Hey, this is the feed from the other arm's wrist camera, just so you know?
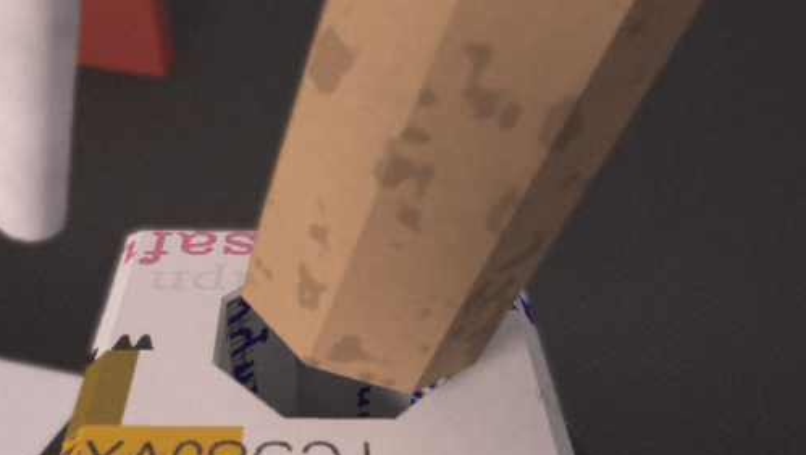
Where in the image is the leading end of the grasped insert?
(362, 299)
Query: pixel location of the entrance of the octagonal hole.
(338, 329)
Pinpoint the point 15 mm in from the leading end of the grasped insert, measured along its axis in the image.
(433, 141)
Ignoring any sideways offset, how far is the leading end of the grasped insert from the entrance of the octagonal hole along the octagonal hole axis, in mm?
3.2 mm
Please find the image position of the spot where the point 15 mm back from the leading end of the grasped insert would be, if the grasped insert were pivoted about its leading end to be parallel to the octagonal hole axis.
(372, 133)
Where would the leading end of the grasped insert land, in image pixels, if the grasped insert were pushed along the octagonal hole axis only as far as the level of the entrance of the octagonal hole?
(361, 327)
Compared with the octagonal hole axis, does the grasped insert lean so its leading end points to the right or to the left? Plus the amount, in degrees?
17.0° left
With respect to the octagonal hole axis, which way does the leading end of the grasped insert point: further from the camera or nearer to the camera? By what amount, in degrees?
1.4° nearer
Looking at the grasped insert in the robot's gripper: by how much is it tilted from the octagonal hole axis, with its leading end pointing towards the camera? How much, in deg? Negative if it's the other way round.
1.4
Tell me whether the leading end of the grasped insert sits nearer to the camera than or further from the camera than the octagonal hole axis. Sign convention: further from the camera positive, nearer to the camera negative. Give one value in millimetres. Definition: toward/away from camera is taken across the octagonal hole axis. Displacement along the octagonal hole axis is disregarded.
0.3
